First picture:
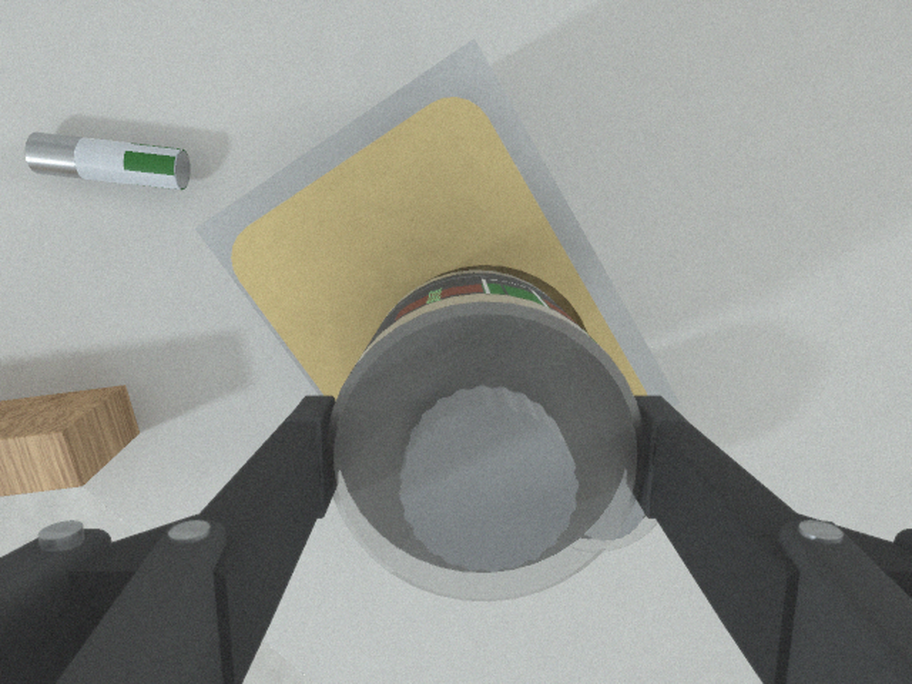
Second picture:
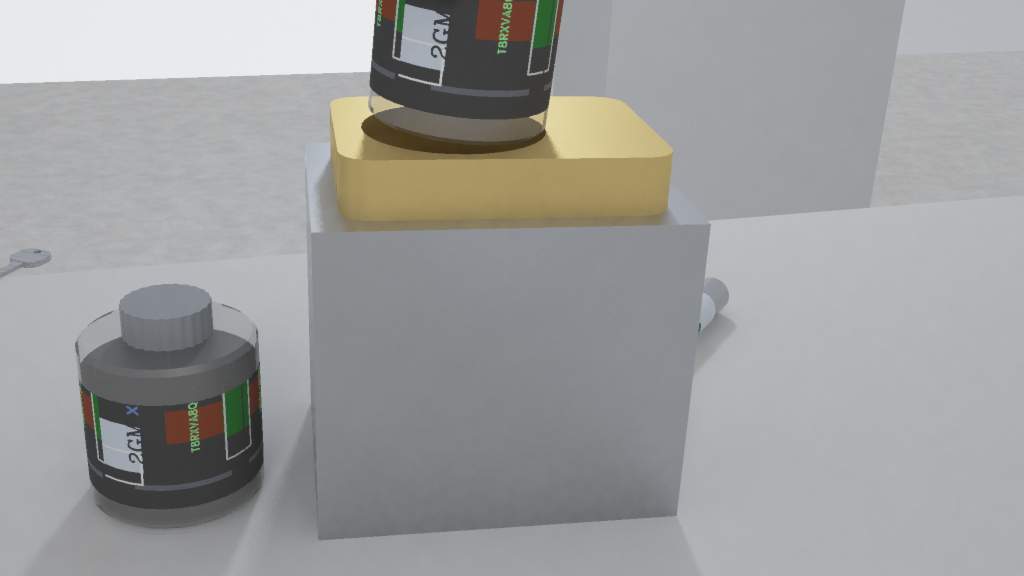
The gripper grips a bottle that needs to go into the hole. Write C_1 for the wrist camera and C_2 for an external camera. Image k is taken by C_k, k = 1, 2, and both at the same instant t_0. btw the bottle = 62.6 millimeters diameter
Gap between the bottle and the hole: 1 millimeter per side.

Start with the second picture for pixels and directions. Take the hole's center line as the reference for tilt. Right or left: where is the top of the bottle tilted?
right

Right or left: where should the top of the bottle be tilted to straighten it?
left

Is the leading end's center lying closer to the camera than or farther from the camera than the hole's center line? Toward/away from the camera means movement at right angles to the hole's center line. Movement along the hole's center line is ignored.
farther

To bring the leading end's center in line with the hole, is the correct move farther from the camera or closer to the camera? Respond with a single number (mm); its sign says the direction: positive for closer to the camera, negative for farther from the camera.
2.4
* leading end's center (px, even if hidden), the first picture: (475, 377)
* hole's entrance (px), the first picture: (484, 373)
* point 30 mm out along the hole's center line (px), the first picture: (491, 414)
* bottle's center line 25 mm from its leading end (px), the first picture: (478, 403)
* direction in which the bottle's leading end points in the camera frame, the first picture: [0.00, -0.21, 0.98]
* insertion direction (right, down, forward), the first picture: [-0.02, -0.29, 0.96]
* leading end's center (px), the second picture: (456, 118)
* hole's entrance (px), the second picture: (453, 127)
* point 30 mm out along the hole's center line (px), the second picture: (456, 41)
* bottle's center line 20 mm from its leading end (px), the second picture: (463, 62)
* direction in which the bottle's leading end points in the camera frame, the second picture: [-0.13, 0.91, 0.40]
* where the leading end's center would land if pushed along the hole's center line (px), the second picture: (456, 125)
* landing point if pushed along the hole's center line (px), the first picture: (475, 374)
